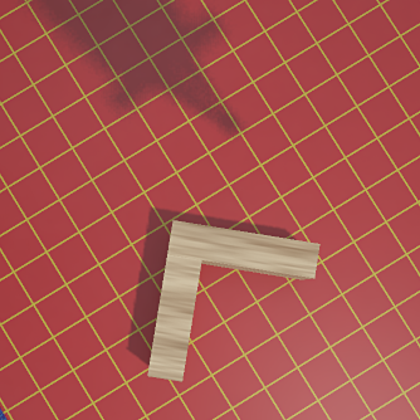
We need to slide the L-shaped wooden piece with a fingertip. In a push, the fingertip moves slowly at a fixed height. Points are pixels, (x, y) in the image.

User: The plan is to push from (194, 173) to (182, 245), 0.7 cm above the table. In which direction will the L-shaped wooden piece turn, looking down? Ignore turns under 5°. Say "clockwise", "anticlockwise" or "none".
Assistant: anticlockwise

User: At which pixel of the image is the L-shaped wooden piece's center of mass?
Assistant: (211, 280)

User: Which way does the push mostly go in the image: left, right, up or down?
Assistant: down
